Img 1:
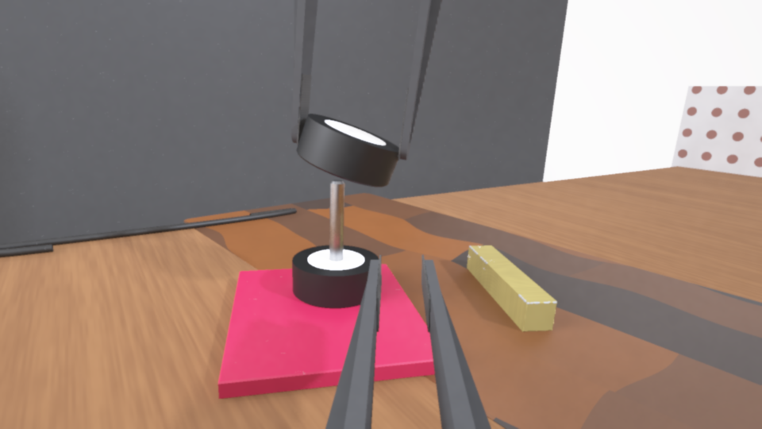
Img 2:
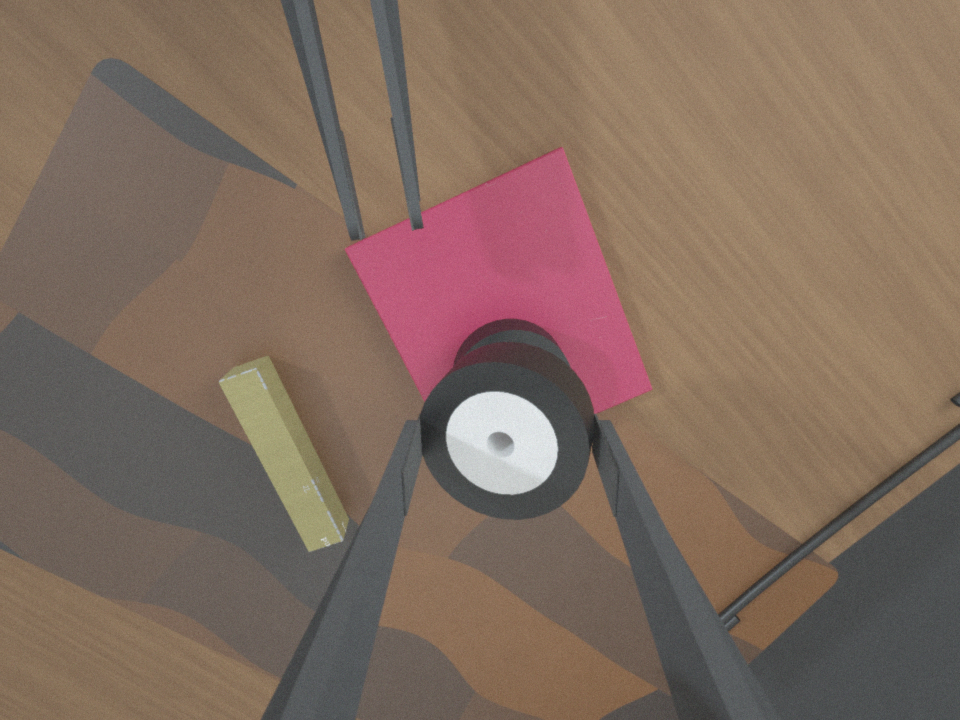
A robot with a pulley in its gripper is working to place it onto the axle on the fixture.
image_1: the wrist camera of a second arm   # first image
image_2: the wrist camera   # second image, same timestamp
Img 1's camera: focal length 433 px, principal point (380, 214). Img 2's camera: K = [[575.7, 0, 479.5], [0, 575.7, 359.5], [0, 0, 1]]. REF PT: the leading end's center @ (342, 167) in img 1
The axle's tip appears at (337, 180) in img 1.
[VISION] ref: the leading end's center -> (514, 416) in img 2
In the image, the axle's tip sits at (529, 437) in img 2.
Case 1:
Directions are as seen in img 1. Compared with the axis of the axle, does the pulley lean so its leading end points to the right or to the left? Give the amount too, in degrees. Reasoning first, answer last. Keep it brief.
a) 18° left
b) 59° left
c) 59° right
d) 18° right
Leading end at (342, 167)
10 mm back along its center line: (350, 147)
If it were straight, that would be at (343, 146)
The difference has a component of 6.8 px to the right
At about 2.16 px/mm, that's 6.8 / 2.16 = 3.1 mm
Its rear end leans asin(3.1 / 10) = 18° that way, so its leading end points to the left
Final answer: a

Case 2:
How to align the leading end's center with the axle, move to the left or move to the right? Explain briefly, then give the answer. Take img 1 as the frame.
Leading end at (342, 167), axle at (337, 180)
Gap along the axis ≈ 8.8 mm
Pushed straight on, it lands at (342, 185)
Its miss has a component of 5.1 px to the right
Scale that way ≈ 2.05 px/mm
Offset = 5.1 / 2.05 = 2.5 mm
Final answer: left

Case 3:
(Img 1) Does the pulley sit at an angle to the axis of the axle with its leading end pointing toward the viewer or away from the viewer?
away

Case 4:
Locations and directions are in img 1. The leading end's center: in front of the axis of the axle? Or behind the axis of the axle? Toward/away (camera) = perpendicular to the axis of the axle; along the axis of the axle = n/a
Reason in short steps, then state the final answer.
Img 1: leading end at (342, 167), axle at (337, 180)
Img 2: leading end at (514, 416), axle at (529, 437)
Let g be the gap along the axis, d the offset away from img 1's camera, and s the offset to the right in img 1
s ≈ 2.5 mm
In img 1 it looks 6.4 mm out along the axis: 0.98 g + 0.18 d = 6.4
In img 2 it looks -7.0 mm out along the axis: 0.46 g + 0.89 d - 0.02 s = -7.0
Solving: g = 8.8 mm, d = -12.4 mm
Final answer: in front
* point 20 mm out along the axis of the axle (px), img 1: (338, 140)
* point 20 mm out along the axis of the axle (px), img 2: (539, 470)
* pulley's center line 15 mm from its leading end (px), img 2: (502, 440)
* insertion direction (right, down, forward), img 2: [-0.06, -0.32, 0.95]
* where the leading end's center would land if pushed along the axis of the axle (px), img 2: (511, 404)

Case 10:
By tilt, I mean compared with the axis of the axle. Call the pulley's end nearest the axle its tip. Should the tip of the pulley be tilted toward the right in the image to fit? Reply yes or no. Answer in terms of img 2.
no

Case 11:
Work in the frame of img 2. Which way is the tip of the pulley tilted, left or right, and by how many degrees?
Right, 18 degrees
